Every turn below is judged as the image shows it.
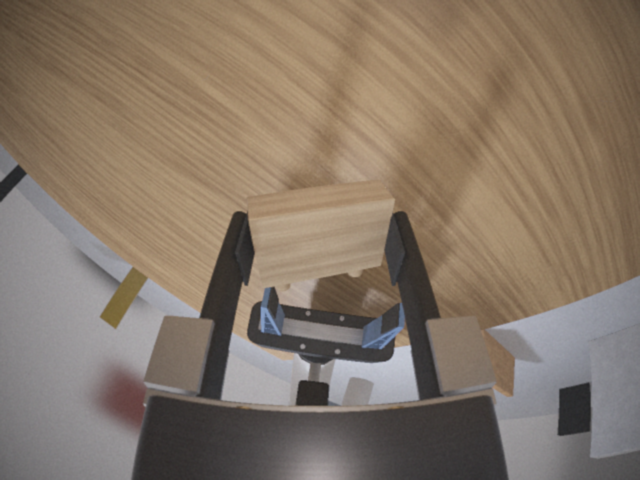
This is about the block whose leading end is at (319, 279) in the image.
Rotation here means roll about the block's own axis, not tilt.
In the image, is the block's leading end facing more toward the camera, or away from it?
away
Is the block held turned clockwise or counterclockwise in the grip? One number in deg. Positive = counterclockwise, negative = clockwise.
14
